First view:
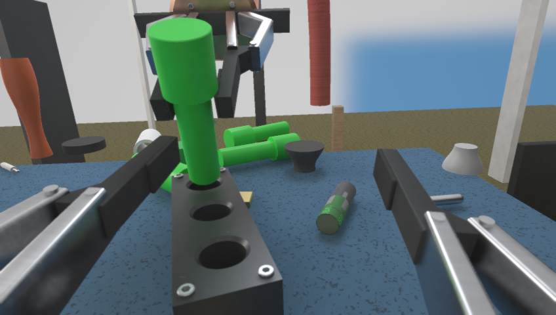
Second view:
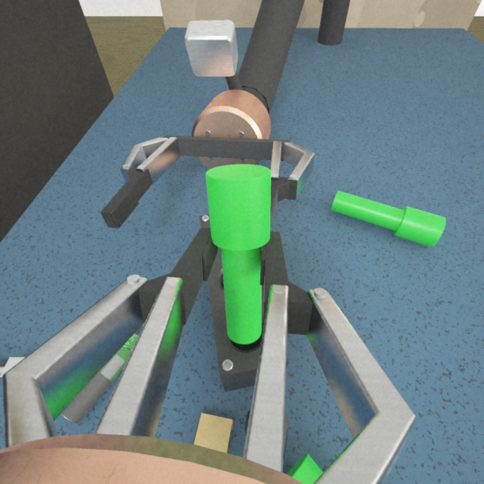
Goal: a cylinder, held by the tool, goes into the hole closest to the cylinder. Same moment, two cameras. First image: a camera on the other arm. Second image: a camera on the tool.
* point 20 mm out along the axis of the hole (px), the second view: (245, 320)
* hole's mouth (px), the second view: (245, 332)
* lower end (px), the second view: (244, 330)
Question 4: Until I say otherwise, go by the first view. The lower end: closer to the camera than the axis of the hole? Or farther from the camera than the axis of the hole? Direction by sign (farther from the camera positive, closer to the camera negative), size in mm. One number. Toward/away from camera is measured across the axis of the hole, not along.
1
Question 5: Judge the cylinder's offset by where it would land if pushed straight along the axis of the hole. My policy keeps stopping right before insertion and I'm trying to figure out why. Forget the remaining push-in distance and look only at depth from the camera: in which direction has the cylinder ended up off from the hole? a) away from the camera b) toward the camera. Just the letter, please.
a
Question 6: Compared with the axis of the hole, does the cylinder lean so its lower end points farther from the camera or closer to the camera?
farther
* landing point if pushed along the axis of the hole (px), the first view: (205, 182)
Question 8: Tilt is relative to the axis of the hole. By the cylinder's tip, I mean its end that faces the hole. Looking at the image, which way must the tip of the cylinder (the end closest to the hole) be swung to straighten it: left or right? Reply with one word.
left
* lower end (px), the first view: (204, 173)
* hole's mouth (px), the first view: (204, 182)
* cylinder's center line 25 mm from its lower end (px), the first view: (200, 147)
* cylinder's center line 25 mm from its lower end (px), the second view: (243, 300)
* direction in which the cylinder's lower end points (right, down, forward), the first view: [-0.04, 0.74, 0.68]
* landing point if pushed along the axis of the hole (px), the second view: (244, 334)
